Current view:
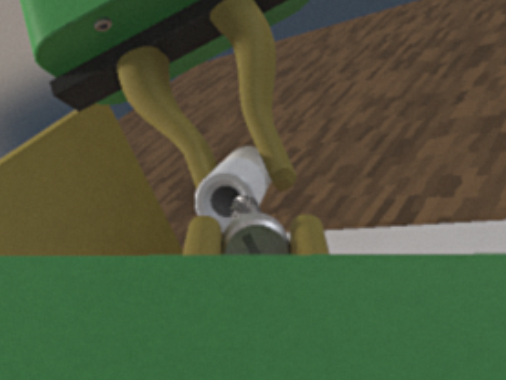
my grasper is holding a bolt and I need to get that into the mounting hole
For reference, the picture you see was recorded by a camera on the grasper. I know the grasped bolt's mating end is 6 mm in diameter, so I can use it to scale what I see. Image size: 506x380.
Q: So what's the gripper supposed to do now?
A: Swing the bolt's rear end 10° left, pivoting on its leading end. Move the bolt 5.1 mm left. Then slide it straight in.

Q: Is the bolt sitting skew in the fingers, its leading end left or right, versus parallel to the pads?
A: Left
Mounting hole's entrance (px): [225, 202]
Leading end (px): [245, 208]
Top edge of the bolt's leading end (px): [245, 194]
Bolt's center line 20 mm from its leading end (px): [251, 234]
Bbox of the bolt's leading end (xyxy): [231, 194, 259, 222]
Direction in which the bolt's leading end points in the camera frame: [-0.01, 0.04, 1.00]

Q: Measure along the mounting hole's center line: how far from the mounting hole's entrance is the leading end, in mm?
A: Unclear when looking along the axis: roughly 1 to 18 mm. A look from the side would help.
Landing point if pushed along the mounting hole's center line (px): [248, 203]
